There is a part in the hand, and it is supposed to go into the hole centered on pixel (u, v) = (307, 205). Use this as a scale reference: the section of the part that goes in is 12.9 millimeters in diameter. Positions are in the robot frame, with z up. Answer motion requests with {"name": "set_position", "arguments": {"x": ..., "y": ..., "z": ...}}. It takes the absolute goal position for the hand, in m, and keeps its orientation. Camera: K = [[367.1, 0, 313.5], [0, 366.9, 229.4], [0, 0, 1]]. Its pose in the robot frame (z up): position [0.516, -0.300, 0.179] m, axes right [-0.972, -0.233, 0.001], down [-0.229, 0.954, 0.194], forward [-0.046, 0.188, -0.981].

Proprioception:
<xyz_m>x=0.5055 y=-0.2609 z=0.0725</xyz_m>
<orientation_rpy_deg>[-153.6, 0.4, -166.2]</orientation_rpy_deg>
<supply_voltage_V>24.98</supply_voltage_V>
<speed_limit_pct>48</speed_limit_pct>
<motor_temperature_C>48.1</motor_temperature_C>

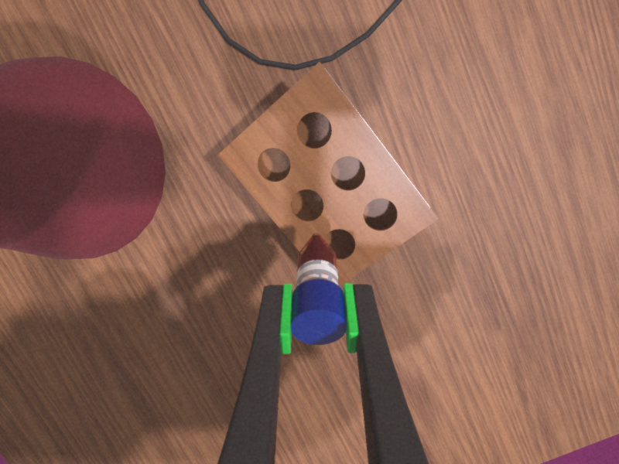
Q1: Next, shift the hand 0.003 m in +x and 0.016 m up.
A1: {"name": "set_position", "arguments": {"x": 0.5085, "y": -0.2609, "z": 0.0885}}
